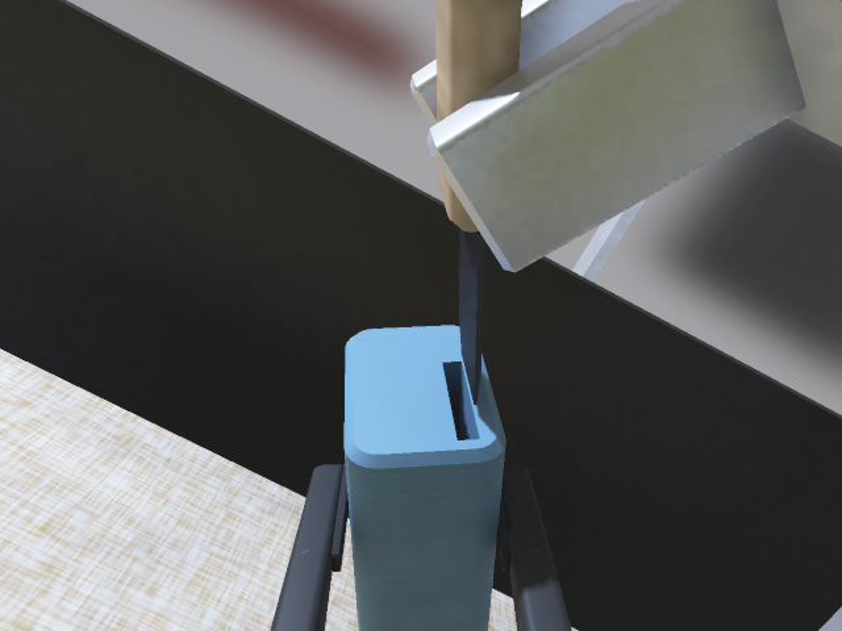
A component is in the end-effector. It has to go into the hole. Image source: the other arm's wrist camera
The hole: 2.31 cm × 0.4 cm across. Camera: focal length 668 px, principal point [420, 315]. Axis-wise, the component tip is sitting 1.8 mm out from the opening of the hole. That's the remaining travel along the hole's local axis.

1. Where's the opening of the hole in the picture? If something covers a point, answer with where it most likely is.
[459, 397]
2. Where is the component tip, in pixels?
[468, 377]
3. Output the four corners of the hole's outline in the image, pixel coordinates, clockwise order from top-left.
[442, 362], [461, 361], [480, 439], [457, 440]
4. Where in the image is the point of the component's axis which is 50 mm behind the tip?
[473, 116]
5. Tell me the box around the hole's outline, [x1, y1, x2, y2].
[442, 361, 480, 440]
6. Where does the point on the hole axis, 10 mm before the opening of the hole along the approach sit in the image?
[461, 354]
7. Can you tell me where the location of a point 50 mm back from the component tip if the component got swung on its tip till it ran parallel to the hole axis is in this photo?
[482, 116]
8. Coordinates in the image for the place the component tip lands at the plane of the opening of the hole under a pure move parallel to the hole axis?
[468, 385]
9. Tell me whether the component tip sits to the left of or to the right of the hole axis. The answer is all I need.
Right
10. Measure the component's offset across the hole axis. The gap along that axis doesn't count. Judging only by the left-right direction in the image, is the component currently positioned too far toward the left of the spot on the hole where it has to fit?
No
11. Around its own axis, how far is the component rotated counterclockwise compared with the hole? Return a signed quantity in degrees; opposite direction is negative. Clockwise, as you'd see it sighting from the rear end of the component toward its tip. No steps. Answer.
0
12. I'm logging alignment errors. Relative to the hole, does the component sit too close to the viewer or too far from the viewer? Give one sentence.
It sits too far from the viewer.
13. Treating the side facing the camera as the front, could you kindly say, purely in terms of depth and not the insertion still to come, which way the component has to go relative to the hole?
Toward the front
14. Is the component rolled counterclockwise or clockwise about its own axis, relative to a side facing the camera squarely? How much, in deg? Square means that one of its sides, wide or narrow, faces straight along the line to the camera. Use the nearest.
Counterclockwise, 9°
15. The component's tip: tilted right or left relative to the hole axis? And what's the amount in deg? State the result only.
Right, 1°
